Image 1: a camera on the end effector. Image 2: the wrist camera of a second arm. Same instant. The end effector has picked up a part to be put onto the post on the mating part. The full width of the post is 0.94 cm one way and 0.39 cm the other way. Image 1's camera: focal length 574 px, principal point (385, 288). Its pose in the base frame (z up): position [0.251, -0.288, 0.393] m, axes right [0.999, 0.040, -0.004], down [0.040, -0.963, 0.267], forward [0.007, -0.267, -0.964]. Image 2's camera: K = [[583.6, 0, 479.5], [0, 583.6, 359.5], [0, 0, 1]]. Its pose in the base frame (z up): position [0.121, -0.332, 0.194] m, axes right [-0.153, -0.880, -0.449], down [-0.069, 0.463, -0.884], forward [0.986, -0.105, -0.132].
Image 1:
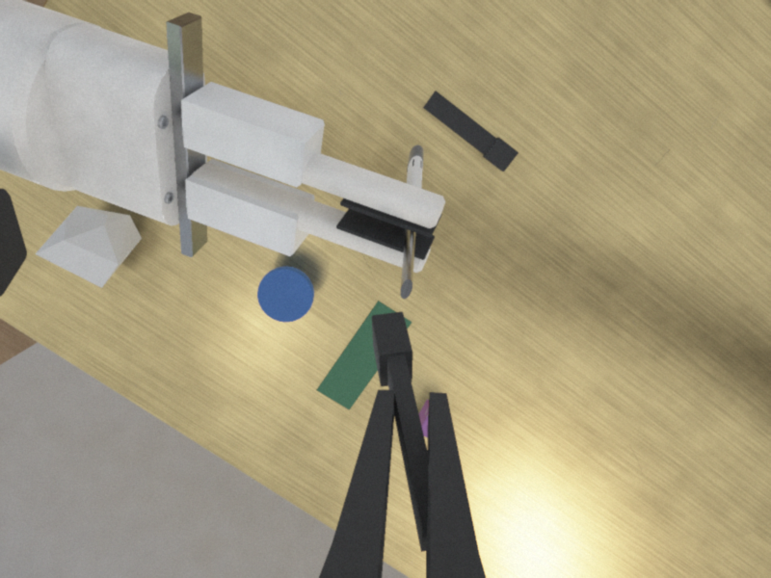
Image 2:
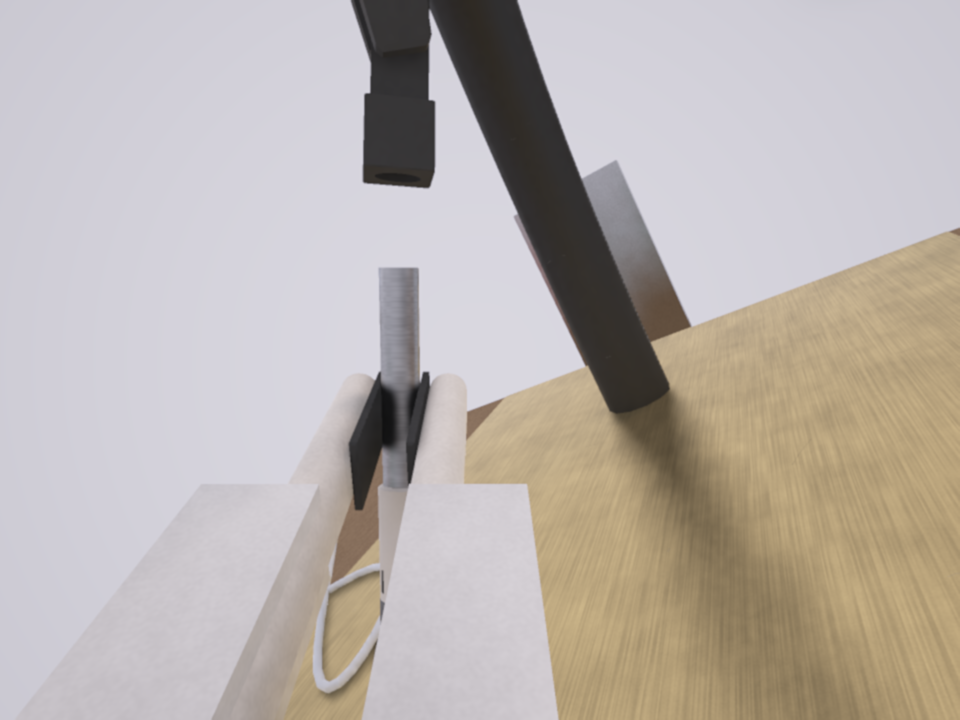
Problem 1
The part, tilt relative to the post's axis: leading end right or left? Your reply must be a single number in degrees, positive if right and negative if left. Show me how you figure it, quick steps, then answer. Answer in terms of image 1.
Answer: Leading end at (387, 329)
50 mm back along its center line: (418, 473)
If it were straight, that would be at (373, 470)
The difference has a component of 45.3 px right
At about 3.93 px/mm, that's 45.3 / 3.93 = 11.5 mm
Its rear end leans asin(11.5 / 50) = 13° that way, so its leading end points left
Answer: -13
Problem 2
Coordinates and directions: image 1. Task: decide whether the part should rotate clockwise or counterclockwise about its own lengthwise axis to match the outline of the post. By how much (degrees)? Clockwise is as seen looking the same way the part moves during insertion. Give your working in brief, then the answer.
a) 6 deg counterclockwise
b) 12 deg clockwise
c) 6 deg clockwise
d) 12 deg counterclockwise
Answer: Across its leading end, its midline runs from (372, 331) to (402, 327)
Matched to the post, that would run from (372, 329) to (402, 329)
So it's rolled about 12° counterclockwise
Answer: b
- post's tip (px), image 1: (406, 289)
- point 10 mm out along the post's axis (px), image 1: (404, 309)
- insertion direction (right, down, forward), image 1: [0.07, -0.67, 0.74]
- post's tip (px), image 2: (398, 267)
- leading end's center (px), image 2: (398, 177)
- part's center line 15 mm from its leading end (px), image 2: (398, 113)
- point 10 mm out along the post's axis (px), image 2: (397, 224)
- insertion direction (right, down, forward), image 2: [0.00, 0.99, 0.12]
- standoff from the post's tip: 19.6 mm
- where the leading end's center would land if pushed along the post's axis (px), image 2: (399, 267)
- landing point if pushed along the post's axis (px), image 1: (391, 288)
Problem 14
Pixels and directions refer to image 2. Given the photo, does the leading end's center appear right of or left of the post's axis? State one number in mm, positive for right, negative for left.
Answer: 0.2
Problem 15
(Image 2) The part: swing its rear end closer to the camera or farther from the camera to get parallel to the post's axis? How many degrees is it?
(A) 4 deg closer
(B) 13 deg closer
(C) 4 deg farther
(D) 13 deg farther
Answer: B
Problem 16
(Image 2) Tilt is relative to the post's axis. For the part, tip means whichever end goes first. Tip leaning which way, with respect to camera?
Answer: Toward the camera.
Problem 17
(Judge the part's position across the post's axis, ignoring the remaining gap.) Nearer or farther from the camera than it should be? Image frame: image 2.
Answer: nearer
